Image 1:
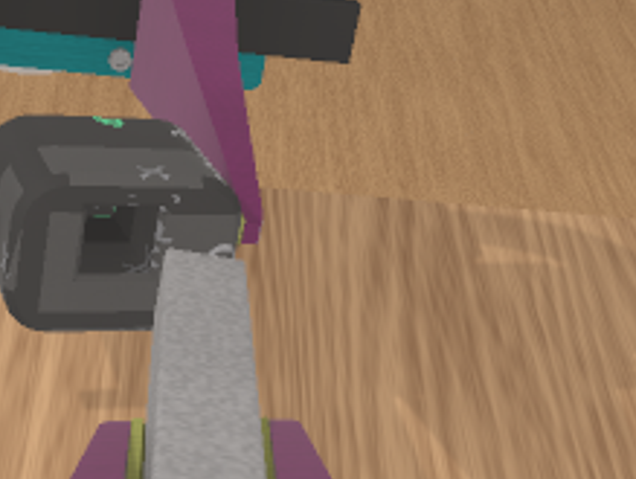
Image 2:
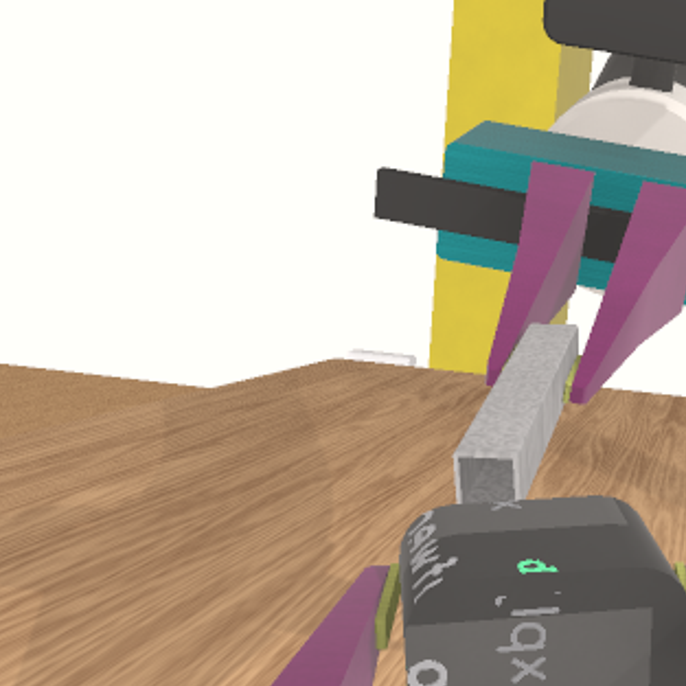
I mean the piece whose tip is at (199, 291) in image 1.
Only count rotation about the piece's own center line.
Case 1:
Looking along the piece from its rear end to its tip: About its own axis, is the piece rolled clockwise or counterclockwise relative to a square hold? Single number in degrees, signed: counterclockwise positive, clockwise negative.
-10

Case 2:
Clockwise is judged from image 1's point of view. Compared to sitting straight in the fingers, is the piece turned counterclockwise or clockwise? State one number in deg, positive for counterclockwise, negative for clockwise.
-10

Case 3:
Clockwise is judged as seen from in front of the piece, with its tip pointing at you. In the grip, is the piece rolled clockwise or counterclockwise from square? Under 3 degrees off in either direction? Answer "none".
Counterclockwise
